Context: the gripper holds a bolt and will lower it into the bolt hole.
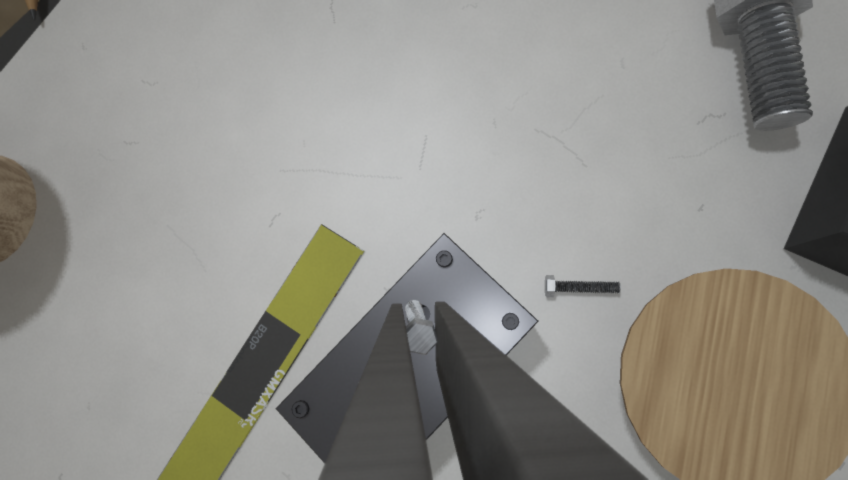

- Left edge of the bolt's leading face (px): (405, 308)
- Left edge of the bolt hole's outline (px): (411, 314)
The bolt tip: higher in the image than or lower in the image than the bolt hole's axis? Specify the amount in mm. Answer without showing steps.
Higher, 0.6 mm
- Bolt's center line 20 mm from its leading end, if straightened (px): (399, 303)
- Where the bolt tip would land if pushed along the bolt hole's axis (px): (427, 312)
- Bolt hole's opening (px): (420, 314)
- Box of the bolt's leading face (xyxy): [405, 299, 422, 316]
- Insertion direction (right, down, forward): [0.12, 0.16, 0.98]
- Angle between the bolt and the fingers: 0.0°
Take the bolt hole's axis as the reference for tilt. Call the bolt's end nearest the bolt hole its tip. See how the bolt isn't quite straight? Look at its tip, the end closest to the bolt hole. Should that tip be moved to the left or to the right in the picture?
Right
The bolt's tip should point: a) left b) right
b
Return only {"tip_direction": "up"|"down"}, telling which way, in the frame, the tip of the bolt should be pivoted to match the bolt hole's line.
{"tip_direction": "down"}
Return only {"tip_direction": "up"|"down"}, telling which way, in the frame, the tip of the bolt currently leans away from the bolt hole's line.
{"tip_direction": "up"}
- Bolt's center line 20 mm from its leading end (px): (419, 333)
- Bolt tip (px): (413, 307)
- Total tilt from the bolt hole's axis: 20.6°
